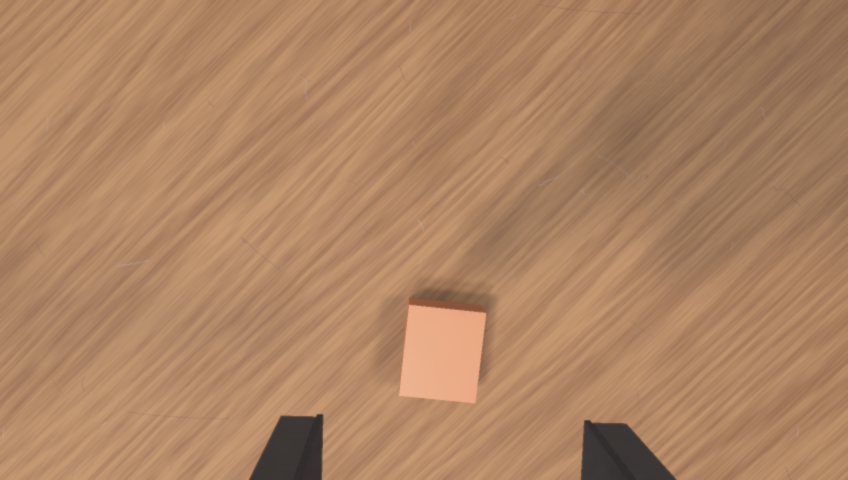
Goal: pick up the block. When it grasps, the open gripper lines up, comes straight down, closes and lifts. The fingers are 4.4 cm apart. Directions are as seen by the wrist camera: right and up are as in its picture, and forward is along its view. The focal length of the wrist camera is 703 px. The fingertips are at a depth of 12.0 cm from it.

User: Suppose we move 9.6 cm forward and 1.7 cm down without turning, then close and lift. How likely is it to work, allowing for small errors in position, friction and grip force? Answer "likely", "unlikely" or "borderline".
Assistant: borderline

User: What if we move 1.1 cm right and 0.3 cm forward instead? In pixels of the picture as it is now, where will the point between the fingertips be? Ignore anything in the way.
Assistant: (514, 466)

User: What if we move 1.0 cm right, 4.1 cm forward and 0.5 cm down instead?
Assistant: (489, 433)

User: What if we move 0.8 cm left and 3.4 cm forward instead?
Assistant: (407, 419)

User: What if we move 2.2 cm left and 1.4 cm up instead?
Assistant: (321, 390)

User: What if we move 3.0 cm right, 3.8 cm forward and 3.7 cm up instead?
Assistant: (581, 248)

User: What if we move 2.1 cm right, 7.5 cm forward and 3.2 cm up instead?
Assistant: (517, 266)

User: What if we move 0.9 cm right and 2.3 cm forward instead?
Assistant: (492, 433)
